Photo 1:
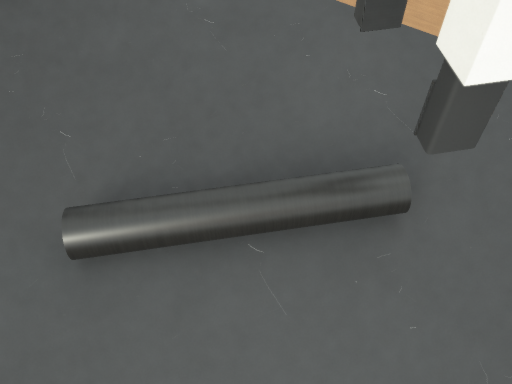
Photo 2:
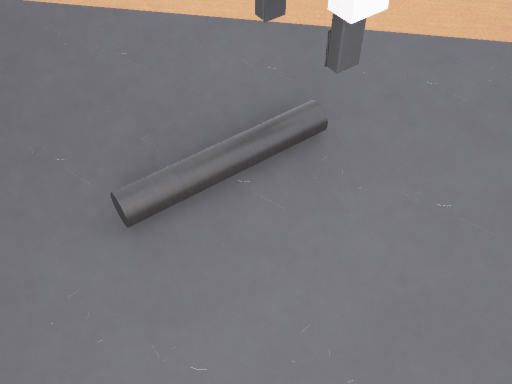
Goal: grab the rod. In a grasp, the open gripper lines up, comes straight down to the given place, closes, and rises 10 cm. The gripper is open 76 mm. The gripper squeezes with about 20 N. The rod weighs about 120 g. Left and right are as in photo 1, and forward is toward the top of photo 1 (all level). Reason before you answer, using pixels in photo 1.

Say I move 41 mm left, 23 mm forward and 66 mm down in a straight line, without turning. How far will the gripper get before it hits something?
Path of the gripper's tip: (406, 75) to (309, 135)
Height above the table: 88 mm to 22 mm
After 72 mm, a finger hits the rod at (321, 184).
Answer: About 72 mm
